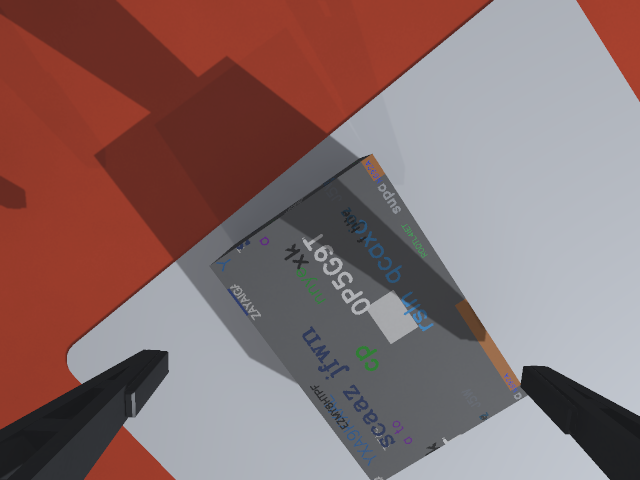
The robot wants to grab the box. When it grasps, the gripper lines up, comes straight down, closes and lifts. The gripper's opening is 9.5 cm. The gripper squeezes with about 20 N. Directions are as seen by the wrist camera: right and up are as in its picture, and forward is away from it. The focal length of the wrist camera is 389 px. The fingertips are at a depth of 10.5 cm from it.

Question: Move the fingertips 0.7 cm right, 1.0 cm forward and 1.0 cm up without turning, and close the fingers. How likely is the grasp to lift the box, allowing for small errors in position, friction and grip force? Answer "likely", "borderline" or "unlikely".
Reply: borderline

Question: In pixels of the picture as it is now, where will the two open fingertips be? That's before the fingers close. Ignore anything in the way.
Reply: (207, 317) and (526, 330)

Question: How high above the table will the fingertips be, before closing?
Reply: 3.1 cm
